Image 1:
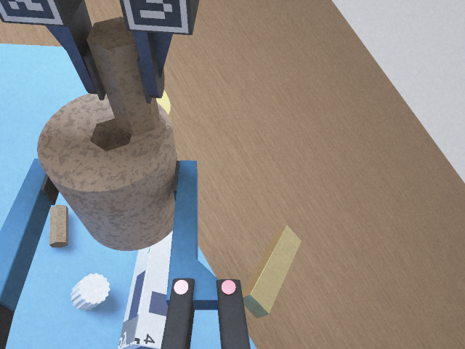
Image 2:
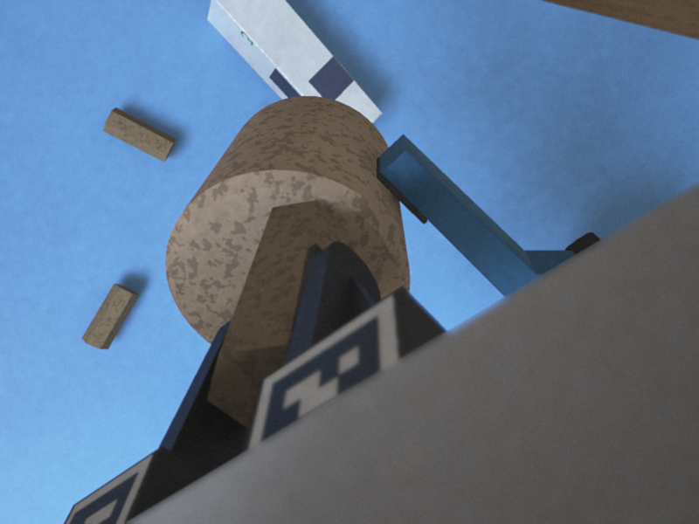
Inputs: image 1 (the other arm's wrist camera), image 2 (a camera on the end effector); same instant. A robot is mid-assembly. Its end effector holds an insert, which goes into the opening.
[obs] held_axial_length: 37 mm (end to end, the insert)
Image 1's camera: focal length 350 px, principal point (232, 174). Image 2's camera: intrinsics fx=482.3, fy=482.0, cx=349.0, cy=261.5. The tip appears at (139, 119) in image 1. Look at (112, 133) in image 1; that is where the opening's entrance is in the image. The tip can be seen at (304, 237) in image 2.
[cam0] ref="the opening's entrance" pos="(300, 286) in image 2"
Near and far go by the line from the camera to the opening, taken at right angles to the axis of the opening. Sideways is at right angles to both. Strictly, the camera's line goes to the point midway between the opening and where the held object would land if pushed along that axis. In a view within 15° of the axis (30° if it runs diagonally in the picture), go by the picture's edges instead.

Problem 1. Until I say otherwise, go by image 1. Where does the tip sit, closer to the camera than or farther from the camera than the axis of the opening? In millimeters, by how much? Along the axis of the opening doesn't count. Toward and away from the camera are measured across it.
farther, 3.1 mm
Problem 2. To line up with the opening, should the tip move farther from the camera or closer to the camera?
closer
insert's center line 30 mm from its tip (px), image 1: (120, 53)
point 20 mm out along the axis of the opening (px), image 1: (96, 93)
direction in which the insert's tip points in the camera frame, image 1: [-0.03, 0.56, 0.83]
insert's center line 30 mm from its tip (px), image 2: (280, 349)
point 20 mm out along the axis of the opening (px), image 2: (287, 357)
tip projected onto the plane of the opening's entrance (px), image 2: (304, 237)
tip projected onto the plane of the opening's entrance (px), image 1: (139, 120)
